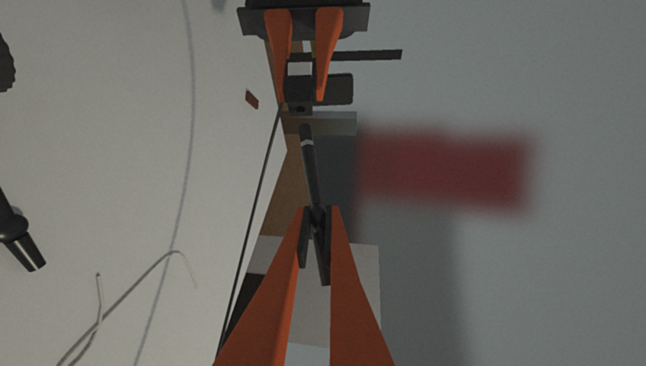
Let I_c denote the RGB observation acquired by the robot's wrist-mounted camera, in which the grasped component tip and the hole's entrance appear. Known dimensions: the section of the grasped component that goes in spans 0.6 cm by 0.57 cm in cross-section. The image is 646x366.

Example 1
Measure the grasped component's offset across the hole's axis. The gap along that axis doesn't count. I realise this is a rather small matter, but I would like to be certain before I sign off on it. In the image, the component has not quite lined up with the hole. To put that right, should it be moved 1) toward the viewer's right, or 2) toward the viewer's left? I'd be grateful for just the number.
2
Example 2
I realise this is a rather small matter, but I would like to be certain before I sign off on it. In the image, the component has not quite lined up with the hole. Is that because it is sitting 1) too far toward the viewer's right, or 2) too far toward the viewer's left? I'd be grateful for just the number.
1
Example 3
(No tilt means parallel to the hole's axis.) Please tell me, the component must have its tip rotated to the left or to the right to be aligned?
To the right.
